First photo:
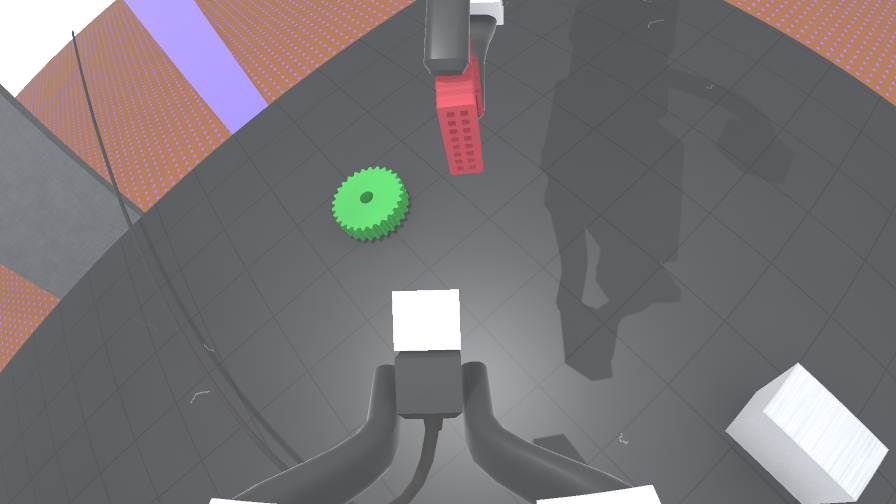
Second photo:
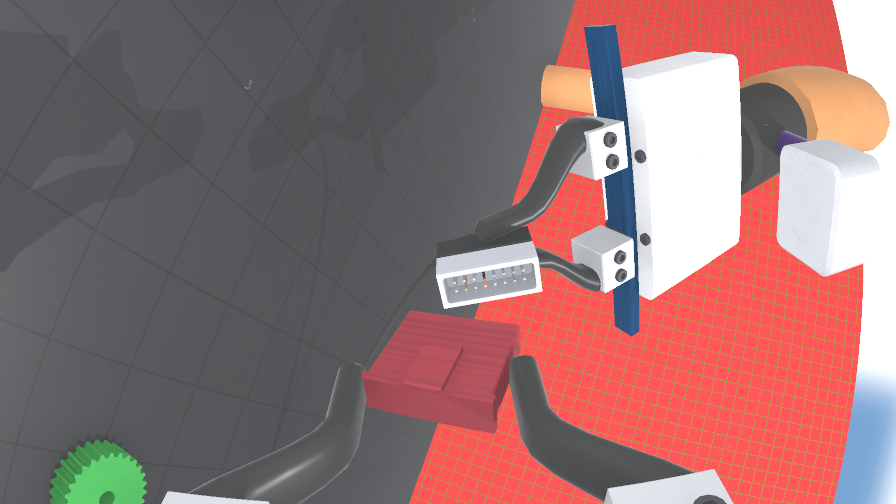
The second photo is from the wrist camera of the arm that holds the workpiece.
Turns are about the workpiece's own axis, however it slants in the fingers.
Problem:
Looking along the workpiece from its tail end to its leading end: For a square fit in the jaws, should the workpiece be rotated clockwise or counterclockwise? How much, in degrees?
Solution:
4° clockwise

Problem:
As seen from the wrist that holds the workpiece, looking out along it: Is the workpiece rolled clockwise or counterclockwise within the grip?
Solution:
counterclockwise

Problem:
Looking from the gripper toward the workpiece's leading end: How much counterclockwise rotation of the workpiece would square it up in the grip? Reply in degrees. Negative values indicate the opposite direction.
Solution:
-4

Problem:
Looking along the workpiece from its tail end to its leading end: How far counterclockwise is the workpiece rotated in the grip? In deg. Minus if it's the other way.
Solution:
4
